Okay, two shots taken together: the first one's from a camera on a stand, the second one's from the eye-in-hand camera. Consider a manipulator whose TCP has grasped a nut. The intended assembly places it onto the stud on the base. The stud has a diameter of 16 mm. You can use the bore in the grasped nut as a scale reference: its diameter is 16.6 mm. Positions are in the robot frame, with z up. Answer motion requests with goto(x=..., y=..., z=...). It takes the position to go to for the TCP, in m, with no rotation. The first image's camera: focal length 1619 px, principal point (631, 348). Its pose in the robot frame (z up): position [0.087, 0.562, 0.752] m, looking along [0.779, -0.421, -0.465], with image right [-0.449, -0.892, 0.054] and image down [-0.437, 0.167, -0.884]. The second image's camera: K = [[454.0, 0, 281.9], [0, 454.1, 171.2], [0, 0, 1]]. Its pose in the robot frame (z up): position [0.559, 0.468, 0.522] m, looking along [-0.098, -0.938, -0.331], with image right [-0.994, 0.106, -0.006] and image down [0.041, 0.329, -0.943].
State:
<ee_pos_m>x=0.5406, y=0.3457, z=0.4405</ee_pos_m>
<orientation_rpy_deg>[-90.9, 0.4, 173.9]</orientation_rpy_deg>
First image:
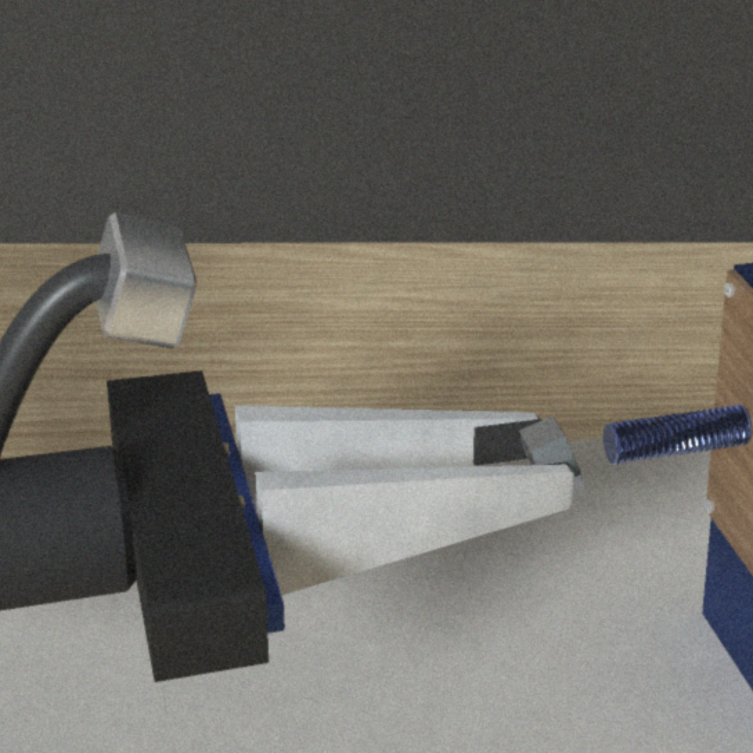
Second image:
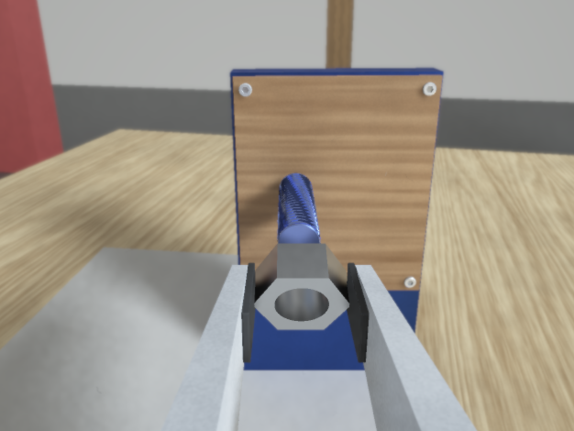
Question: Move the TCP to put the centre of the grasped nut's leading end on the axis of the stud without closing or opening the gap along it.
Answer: goto(x=0.5406, y=0.3457, z=0.4416)
